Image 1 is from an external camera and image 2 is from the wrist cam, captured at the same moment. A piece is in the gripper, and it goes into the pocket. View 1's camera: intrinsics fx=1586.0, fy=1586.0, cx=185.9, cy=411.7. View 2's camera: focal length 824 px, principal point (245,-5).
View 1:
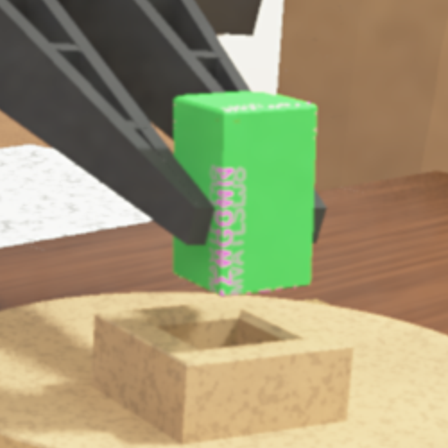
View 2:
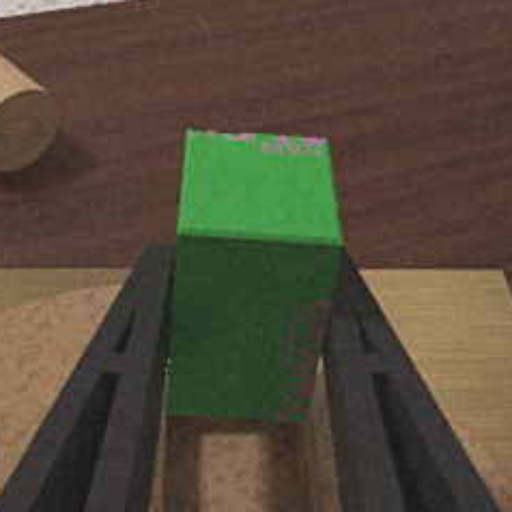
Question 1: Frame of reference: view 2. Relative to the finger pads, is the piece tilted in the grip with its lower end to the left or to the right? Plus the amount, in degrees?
left, 5 degrees
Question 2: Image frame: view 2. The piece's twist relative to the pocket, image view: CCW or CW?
CW
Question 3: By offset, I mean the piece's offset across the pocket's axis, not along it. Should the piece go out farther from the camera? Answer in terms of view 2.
No
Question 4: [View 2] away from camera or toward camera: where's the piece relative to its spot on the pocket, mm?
away from camera, 5 mm
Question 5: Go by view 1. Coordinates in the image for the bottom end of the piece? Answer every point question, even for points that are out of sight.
(240,280)
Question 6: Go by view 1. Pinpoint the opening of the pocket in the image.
(221,328)
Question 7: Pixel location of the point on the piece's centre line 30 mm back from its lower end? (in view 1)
(244,120)
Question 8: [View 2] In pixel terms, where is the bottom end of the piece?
(236,359)
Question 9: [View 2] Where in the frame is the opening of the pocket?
(235,442)
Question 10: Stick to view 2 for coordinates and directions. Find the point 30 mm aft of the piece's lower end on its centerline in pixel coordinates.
(256,201)
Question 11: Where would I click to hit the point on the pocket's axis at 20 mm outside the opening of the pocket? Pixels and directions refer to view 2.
(241,348)
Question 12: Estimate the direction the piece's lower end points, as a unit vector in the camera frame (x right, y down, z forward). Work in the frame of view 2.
[-0.09, 0.87, 0.48]
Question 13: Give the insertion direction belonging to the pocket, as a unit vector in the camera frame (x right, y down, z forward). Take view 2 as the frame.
[-0.04, 0.88, 0.48]
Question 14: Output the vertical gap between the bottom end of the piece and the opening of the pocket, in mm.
11 mm
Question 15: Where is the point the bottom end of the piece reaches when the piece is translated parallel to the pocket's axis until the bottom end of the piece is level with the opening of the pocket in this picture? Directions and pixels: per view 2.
(233,407)
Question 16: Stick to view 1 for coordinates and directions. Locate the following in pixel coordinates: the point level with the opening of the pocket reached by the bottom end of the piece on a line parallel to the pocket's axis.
(236,335)
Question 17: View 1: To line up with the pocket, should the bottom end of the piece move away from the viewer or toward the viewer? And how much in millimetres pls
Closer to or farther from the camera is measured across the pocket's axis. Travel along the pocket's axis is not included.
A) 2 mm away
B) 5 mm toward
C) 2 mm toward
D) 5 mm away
D
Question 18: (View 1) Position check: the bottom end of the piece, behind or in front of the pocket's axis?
in front
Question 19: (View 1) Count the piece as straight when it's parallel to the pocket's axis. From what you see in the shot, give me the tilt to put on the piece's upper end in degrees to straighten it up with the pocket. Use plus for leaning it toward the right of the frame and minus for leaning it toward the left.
3°
